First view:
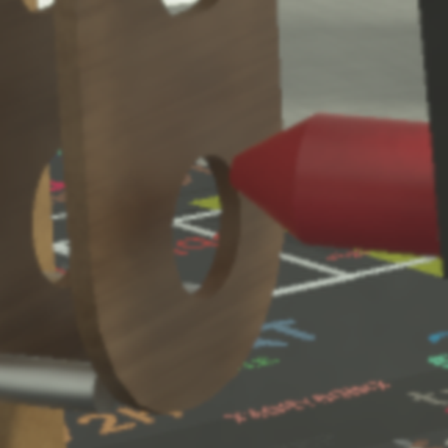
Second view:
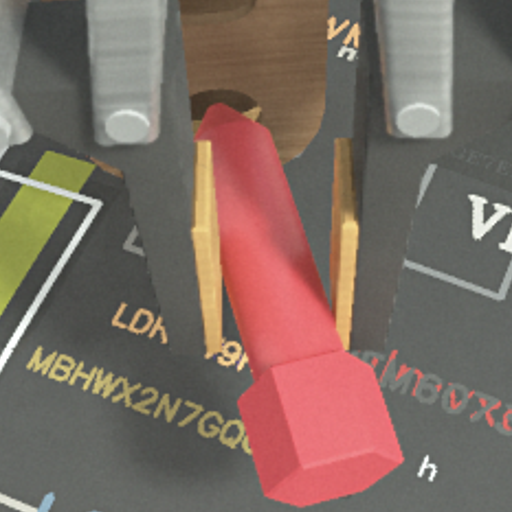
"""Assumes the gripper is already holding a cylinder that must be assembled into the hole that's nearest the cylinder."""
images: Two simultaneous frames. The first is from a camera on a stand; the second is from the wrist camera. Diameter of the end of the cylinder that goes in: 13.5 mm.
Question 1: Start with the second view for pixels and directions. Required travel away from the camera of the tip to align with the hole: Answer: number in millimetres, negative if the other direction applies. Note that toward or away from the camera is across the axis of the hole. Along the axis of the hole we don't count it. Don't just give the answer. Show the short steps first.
The second view: tip at (216, 109), hole at (217, 119)
The first view: tip at (234, 171), hole at (207, 227)
Let g be the gap along the axis, d the offset away from the second view's camera, and s the offset to the right in the second view
s ≈ 0.1 mm
In the second view it looks -1.5 mm out along the axis: 0.74 g + 0.67 d = -1.5
In the first view it looks -5.9 mm across the axis (down is positive): 0.96 d - 0.27 s = -5.9
Solving: g = 3.5 mm, d = -6.1 mm
Answer: 6.1

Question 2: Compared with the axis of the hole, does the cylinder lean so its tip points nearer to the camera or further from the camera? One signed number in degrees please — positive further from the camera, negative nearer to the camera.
-5

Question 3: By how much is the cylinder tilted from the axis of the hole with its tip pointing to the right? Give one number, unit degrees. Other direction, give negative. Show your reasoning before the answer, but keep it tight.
Tip at (216, 109)
50 mm back along its center line: (305, 383)
If it were straight, that would be at (241, 381)
The difference has a component of 64.0 px to the right
At about 7.28 px/mm, that's 64.0 / 7.28 = 8.8 mm
Its back end leans asin(8.8 / 50) = 10° that way, so its tip points to the left
Answer: -10

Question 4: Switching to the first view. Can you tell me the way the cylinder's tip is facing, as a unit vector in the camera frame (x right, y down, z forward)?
[-0.90, -0.11, 0.42]

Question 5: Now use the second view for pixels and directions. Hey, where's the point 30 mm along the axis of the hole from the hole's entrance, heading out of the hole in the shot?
(230, 266)

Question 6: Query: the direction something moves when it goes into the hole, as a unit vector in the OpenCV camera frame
[-0.10, -0.94, 0.34]

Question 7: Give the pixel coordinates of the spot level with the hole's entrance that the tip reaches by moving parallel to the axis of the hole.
(215, 94)

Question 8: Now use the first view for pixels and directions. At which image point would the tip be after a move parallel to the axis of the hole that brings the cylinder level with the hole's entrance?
(205, 169)

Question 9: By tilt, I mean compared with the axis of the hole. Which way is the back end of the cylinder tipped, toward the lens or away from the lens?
Away from the lens
